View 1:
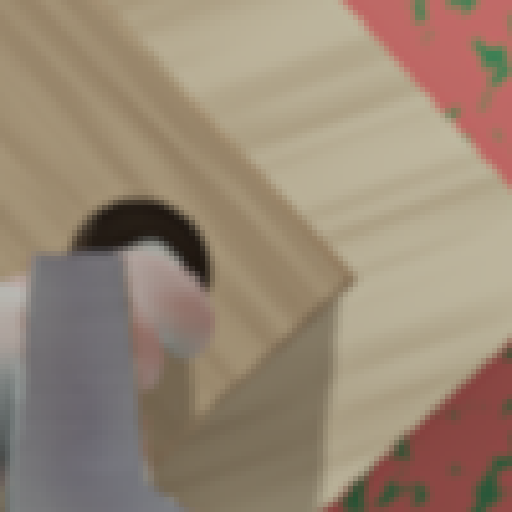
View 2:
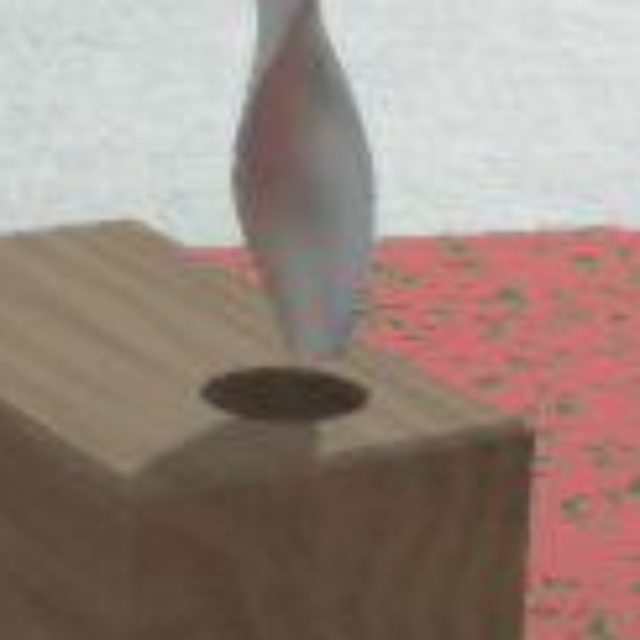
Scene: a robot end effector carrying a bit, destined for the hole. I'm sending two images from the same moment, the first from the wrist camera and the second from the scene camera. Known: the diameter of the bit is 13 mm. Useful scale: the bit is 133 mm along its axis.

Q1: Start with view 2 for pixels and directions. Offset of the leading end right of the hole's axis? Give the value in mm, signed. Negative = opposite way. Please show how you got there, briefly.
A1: Leading end at (317, 342), hole at (284, 394)
Gap along the axis ≈ 6.2 mm
Pushed straight in, it lands at (314, 406)
Its miss has a component of 29.8 px right
Scale that way ≈ 10.96 px/mm
Offset = 29.8 / 10.96 = 2.7 mm
So: 2.7

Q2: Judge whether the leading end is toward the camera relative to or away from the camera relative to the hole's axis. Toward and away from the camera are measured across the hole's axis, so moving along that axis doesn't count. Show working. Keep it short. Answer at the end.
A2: Leading end at (317, 342), hole at (284, 394)
Gap along the axis ≈ 6.2 mm
Pushed straight in, it lands at (314, 406)
Its miss has a component of 11.6 px toward the camera
Scale that way ≈ 3.5 px/mm
Offset = 11.6 / 3.5 = 3.3 mm
So: toward

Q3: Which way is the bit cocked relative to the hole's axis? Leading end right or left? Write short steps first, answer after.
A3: Leading end at (317, 342)
20 mm back along its center line: (298, 127)
If it were straight, that would be at (326, 128)
The difference has a component of 27.8 px left
At about 11.18 px/mm, that's 27.8 / 11.18 = 2.5 mm
Its rear end leans asin(2.5 / 20) = 7° that way, so its leading end points right
So: right
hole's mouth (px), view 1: (138, 271)
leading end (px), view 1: (167, 301)
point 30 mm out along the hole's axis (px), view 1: (124, 289)
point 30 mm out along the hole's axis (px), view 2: (298, 76)
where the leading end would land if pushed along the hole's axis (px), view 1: (169, 297)

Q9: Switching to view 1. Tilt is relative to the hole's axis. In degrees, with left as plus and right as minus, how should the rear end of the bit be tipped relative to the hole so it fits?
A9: -7°

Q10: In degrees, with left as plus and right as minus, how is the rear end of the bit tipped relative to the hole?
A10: +7°
